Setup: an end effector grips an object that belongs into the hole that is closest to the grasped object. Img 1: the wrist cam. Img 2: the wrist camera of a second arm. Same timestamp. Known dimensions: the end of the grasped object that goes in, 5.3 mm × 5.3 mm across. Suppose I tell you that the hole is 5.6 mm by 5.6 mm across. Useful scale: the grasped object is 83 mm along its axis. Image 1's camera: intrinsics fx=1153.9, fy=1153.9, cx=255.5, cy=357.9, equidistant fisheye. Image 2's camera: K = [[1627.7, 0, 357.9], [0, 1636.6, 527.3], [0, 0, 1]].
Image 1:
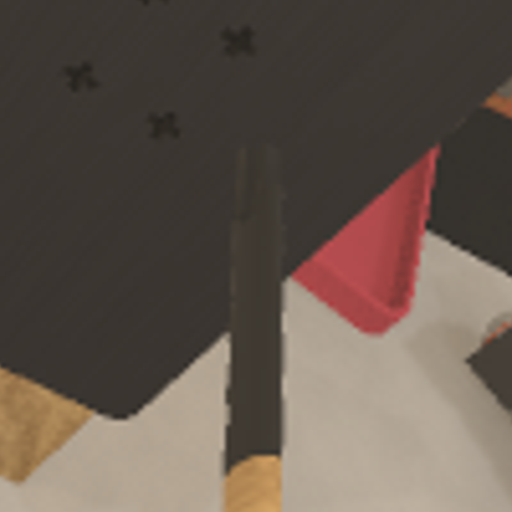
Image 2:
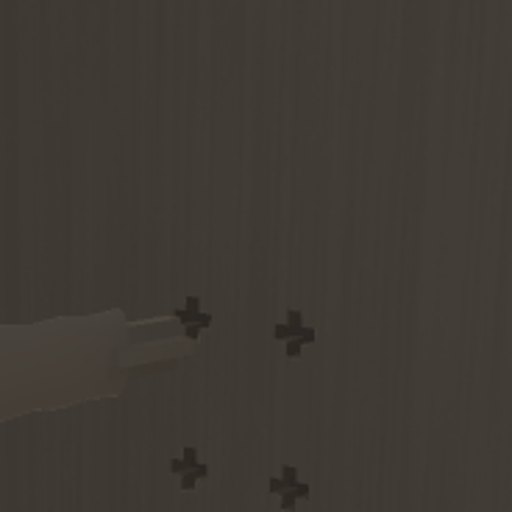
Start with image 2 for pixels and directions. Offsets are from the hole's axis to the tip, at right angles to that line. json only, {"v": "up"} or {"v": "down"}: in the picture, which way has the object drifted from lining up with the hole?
{"v": "up"}
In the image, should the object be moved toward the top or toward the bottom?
Bottom
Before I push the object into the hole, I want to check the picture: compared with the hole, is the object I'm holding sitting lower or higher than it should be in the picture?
higher
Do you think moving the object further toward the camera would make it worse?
Yes
